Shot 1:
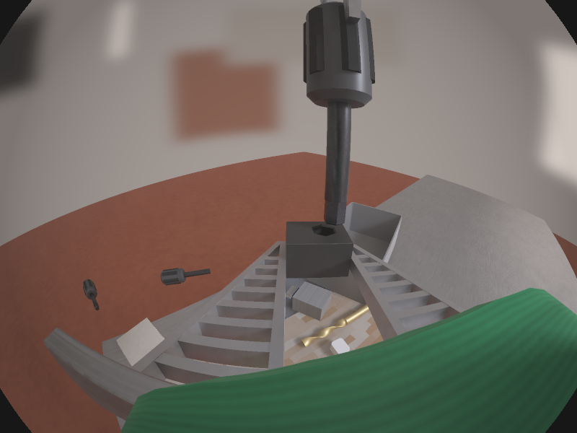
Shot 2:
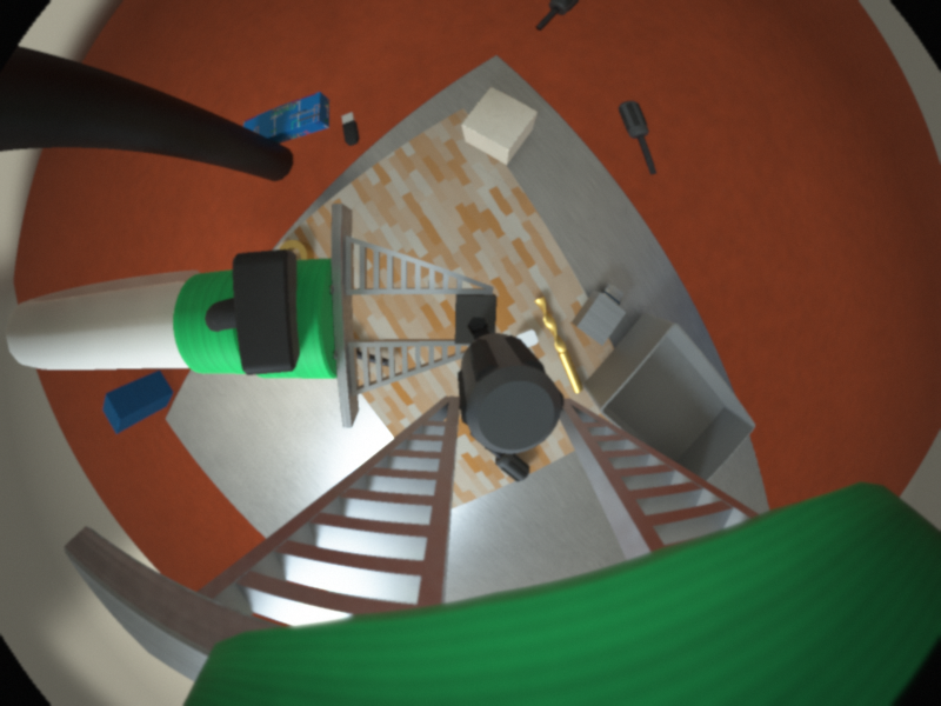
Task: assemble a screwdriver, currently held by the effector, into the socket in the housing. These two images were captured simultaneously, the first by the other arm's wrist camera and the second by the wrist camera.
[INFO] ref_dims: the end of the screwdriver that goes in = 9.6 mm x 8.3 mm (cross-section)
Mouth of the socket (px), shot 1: [323, 230]
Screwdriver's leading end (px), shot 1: [333, 222]
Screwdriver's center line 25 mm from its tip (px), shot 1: [337, 163]
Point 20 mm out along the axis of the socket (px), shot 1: [326, 183]
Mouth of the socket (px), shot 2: [477, 326]
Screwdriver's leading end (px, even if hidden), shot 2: [482, 336]
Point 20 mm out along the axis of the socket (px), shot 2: [479, 334]
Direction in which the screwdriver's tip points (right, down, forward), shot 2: [-0.06, -0.27, 0.96]
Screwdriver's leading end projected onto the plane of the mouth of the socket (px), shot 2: [481, 335]
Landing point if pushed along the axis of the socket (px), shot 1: [333, 227]
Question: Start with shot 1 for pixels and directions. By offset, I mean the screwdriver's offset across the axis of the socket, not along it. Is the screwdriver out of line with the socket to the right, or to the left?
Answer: right
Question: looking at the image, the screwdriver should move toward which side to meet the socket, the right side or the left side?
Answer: the left side
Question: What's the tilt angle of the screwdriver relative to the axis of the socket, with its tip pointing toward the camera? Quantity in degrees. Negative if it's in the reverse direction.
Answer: 2
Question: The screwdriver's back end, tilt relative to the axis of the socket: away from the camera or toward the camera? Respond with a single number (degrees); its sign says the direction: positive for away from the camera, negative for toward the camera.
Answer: 2
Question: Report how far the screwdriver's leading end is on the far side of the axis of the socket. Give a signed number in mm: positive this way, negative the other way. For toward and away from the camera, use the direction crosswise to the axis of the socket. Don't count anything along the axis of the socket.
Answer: 3.2
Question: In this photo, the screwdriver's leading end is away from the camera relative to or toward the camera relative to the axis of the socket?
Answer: Away
